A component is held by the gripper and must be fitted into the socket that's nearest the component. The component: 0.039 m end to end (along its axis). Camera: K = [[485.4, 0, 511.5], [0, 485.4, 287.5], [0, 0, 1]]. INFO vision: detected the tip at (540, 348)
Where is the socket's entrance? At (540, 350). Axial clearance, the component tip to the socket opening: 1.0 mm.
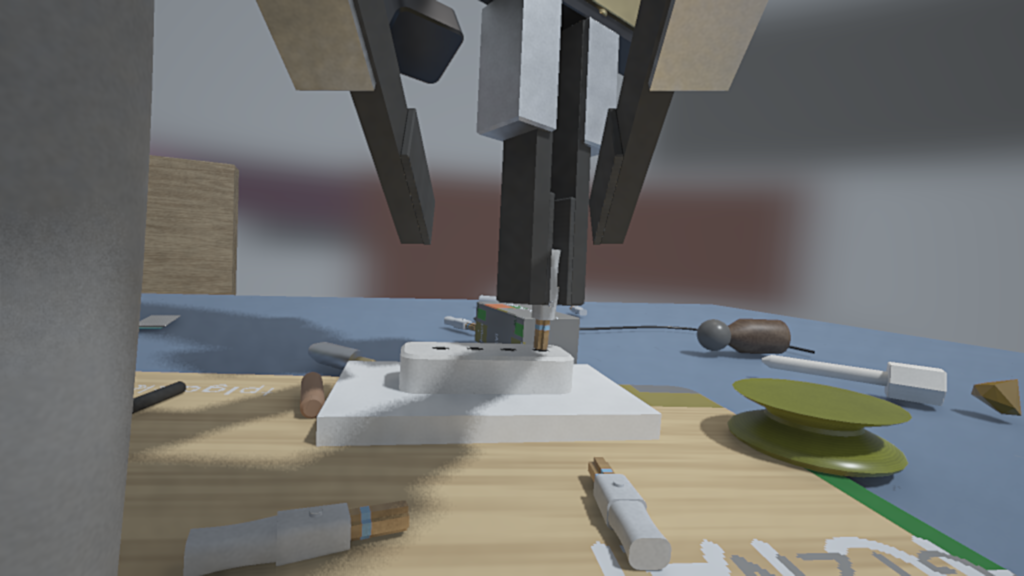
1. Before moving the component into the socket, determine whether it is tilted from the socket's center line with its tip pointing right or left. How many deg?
Left, 1 deg
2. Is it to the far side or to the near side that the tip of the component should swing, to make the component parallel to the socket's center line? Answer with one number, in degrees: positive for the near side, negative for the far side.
2
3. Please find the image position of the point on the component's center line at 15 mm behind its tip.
(543, 310)
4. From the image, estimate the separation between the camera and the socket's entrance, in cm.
19.3 cm
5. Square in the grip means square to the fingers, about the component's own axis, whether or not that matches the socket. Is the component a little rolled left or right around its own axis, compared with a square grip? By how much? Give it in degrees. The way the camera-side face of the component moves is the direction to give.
Unclear from this view: somewhere between 27 deg left and 7 deg right. A closer look or another angle would help.
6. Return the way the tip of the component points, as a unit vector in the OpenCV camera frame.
[-0.08, 0.99, 0.10]
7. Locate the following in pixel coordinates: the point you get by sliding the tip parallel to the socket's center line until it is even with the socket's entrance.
(540, 350)
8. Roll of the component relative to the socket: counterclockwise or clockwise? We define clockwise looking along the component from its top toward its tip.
Counterclockwise
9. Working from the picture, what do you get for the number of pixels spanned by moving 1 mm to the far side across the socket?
0.5
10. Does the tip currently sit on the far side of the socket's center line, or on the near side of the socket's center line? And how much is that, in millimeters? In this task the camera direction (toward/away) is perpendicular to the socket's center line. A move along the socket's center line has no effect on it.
Near side, 1 mm
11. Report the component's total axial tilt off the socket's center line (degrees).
2 deg
